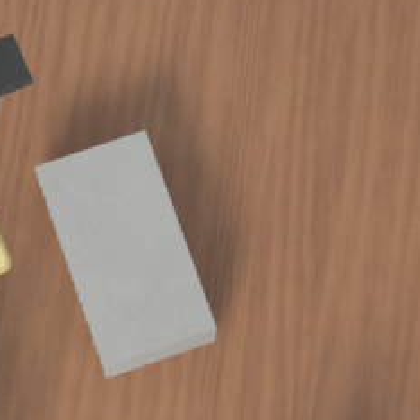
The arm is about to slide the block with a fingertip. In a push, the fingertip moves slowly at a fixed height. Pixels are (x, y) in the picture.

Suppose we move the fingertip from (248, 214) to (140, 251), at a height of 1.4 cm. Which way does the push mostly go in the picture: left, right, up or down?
left

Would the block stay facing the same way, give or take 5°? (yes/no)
yes
